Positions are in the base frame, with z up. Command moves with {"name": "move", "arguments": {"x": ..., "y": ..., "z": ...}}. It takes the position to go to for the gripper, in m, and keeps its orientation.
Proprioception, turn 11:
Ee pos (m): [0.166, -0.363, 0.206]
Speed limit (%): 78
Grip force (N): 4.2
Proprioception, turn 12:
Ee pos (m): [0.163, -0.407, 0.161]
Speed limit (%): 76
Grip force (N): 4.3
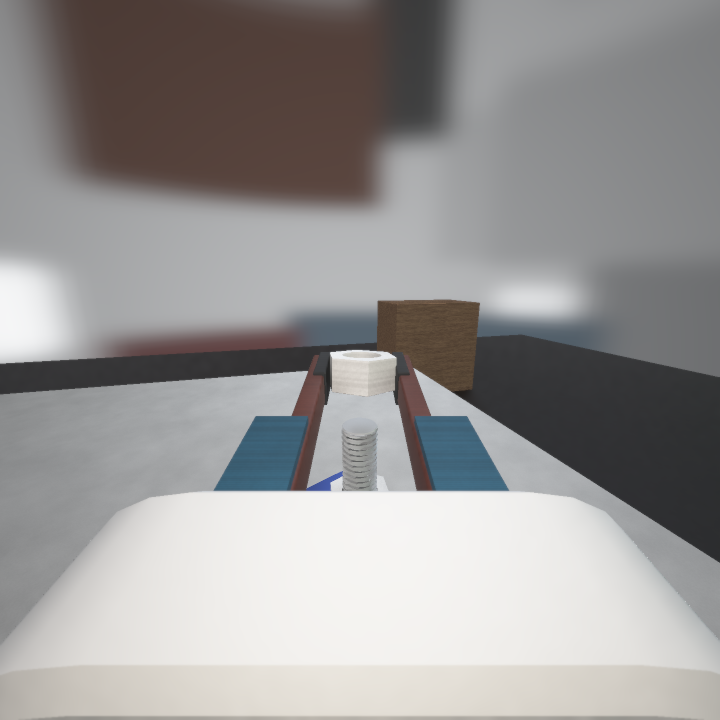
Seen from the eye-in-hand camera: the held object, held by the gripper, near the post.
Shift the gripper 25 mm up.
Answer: {"name": "move", "arguments": {"x": 0.163, "y": -0.407, "z": 0.186}}
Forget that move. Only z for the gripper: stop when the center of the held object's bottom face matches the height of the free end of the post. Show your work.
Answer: Now at [0.163, -0.407, 0.161]
Move by [0.000, 0.000, -0.022]
x: 0.163 + 0.000 = 0.163
y: -0.407 + 0.000 = -0.407
z: 0.161 - 0.022 = 0.139
Answer: {"name": "move", "arguments": {"x": 0.163, "y": -0.407, "z": 0.139}}
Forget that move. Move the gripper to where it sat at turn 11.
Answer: {"name": "move", "arguments": {"x": 0.166, "y": -0.363, "z": 0.206}}
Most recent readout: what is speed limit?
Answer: 76%
